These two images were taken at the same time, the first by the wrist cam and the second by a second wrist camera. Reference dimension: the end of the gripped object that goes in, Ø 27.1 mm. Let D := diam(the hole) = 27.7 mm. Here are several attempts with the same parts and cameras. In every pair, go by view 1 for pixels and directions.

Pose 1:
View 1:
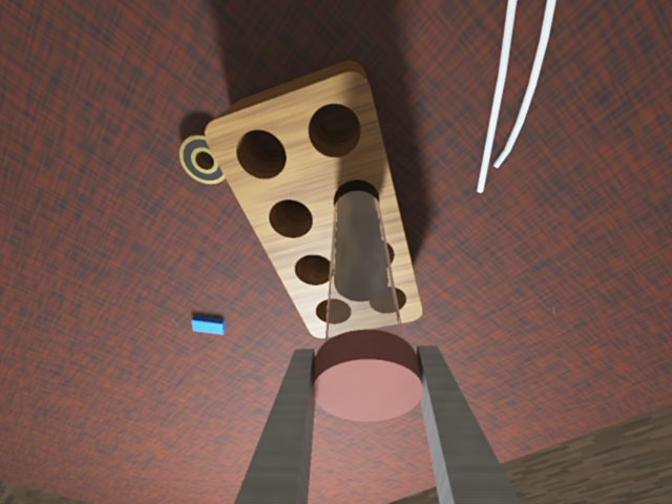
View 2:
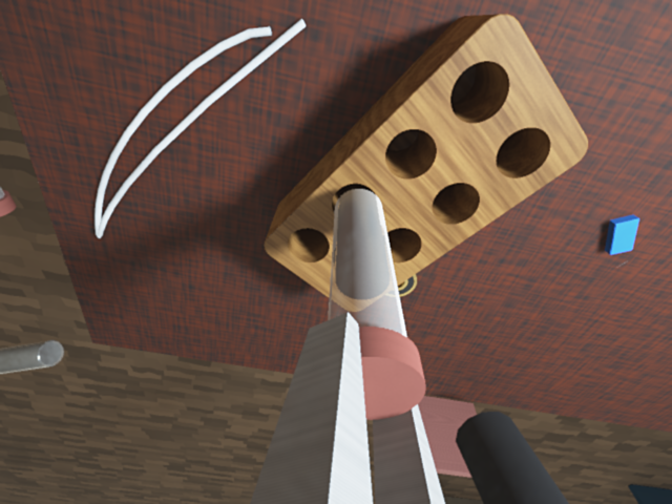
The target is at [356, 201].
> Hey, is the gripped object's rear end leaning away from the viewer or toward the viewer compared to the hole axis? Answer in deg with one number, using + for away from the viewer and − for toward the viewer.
0
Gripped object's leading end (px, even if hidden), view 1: [357, 211]

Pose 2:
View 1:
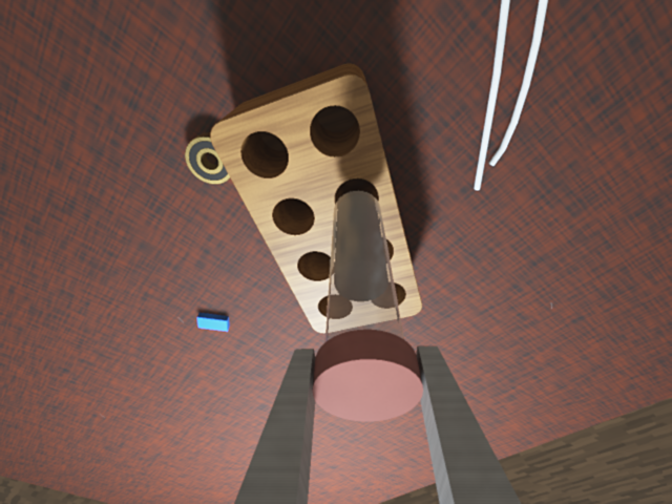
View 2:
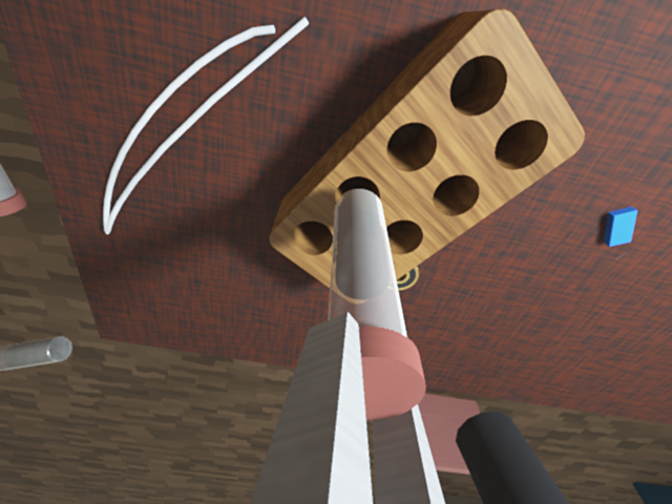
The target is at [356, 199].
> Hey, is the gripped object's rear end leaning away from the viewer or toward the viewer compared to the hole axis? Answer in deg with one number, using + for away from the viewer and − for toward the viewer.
0
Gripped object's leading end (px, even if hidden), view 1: [357, 211]

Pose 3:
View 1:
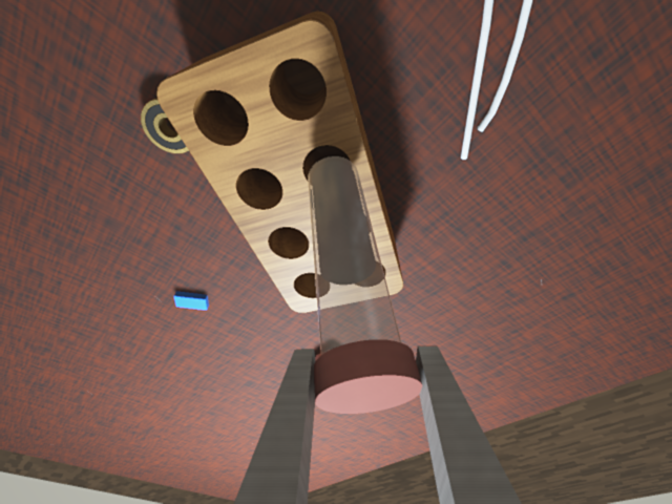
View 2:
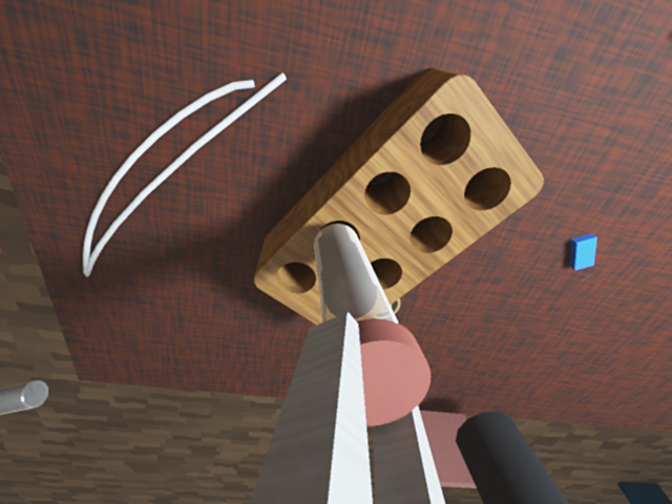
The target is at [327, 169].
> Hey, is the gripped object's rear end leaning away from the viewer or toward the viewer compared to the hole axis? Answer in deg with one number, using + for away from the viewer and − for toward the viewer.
8
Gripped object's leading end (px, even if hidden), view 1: [333, 178]

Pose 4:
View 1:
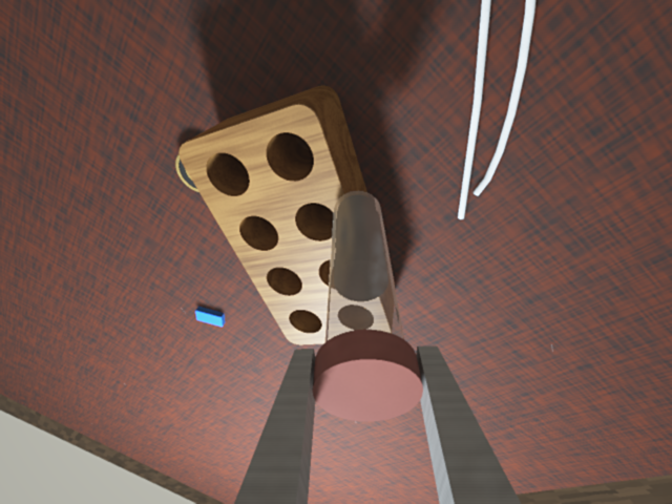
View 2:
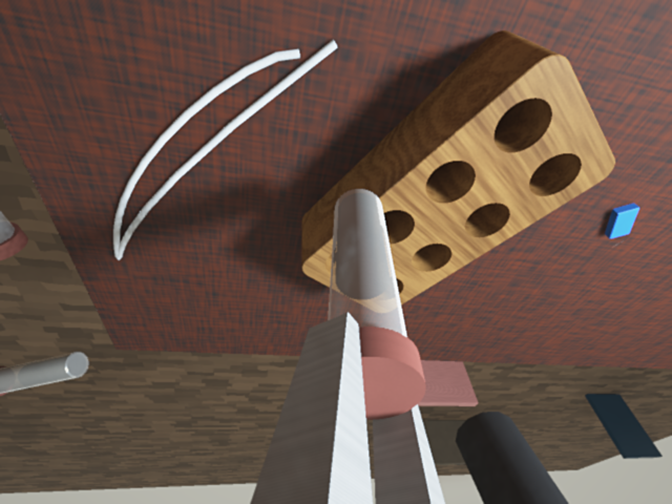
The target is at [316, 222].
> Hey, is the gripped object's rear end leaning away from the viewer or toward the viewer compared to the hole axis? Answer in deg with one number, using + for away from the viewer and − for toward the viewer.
-4
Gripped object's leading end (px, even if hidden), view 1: [357, 211]

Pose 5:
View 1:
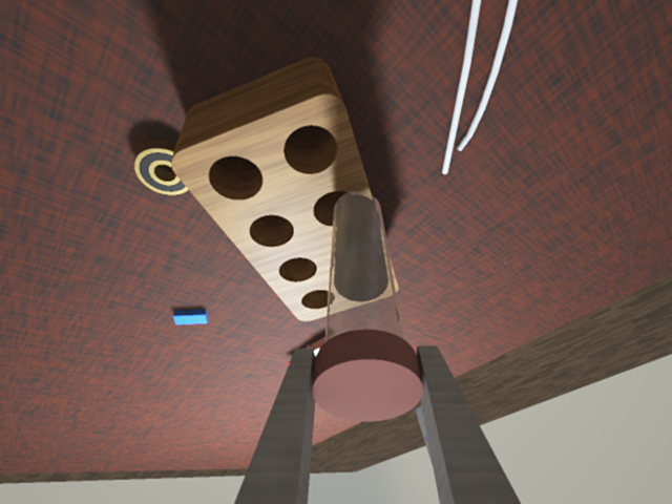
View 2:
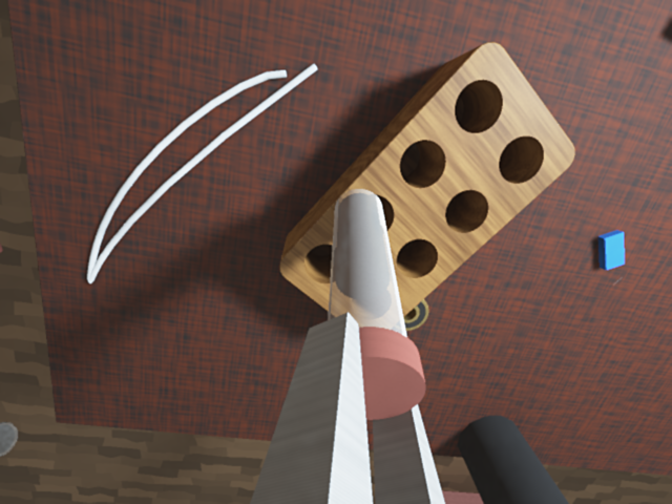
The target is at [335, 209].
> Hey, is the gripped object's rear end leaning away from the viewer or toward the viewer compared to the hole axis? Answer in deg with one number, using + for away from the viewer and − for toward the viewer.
-14
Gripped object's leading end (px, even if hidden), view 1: [357, 211]

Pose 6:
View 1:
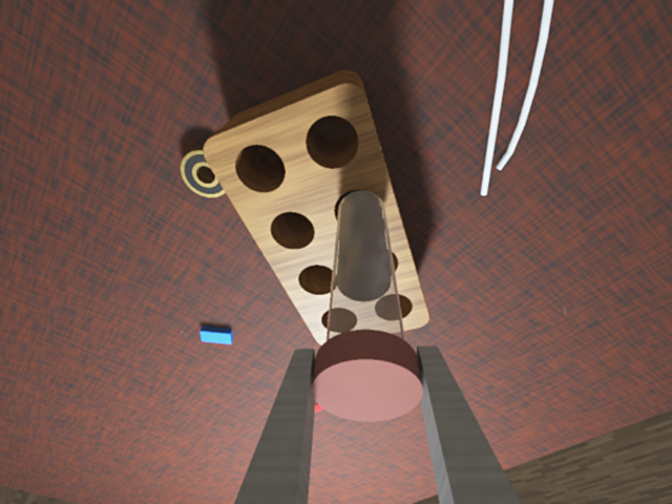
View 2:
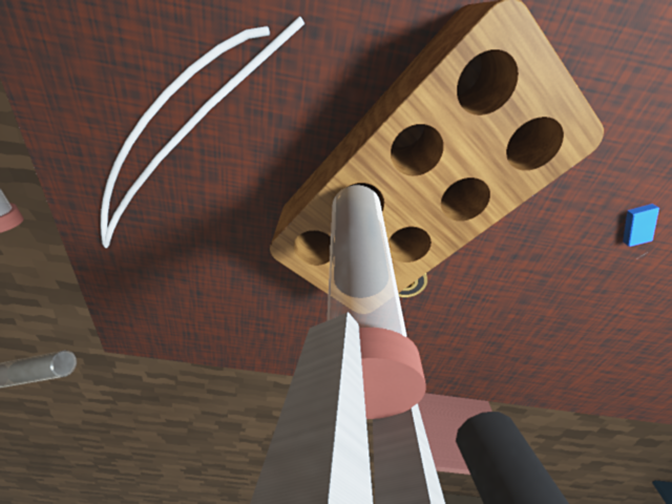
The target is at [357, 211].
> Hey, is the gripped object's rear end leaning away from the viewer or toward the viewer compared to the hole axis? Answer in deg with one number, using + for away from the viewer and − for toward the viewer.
0
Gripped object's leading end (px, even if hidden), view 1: [361, 211]
